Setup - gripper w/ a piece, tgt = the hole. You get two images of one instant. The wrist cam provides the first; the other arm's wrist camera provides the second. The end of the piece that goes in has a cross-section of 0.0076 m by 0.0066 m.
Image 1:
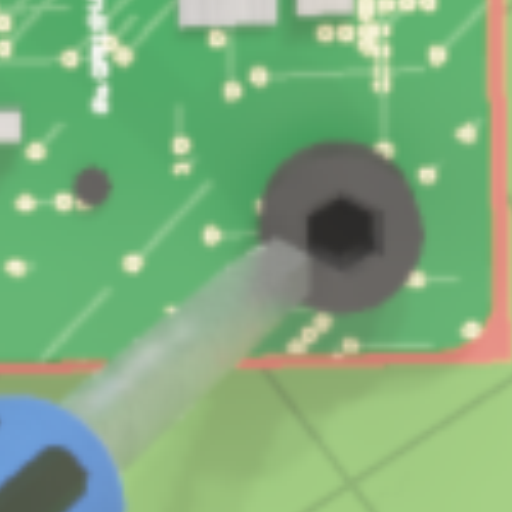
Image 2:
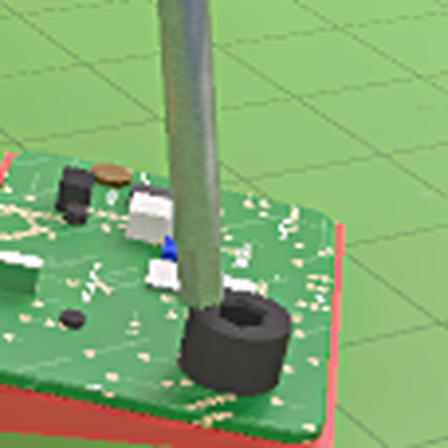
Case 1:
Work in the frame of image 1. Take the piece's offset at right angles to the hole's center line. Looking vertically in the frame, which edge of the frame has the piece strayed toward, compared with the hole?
The bottom edge

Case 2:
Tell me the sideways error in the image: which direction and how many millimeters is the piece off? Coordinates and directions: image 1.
Left, 6 mm

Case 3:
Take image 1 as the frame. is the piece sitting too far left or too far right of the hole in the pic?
too far left

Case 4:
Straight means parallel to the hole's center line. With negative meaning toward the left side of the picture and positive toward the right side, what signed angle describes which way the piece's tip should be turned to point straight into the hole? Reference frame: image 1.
-14°

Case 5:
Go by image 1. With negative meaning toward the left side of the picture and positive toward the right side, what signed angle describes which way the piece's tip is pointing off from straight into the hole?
+14°

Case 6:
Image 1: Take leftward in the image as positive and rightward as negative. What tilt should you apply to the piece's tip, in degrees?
14°
